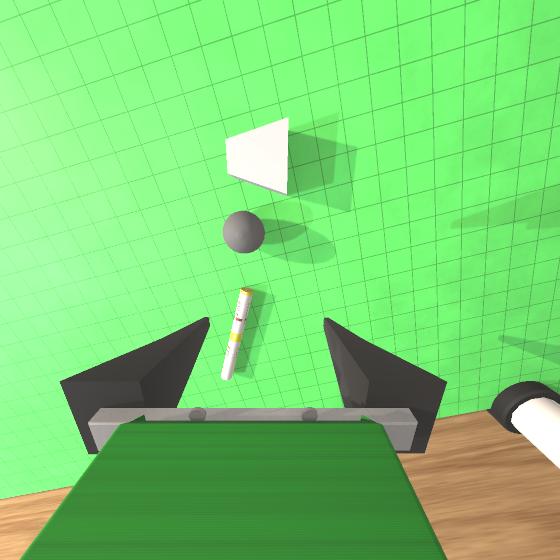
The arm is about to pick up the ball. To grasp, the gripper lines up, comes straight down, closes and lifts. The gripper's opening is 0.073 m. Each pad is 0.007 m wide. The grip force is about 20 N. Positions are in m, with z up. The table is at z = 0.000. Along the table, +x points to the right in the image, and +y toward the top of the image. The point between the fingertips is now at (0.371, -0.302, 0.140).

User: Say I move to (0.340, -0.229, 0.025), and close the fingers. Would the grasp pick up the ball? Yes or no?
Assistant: No

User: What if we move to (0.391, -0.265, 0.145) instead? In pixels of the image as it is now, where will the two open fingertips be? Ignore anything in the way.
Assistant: (236, 266) and (366, 266)

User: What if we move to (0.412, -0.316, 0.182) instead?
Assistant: (272, 390) and (425, 390)

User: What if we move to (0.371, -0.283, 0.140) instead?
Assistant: (206, 292) and (325, 293)

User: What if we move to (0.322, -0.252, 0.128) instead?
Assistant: (128, 240) and (246, 240)
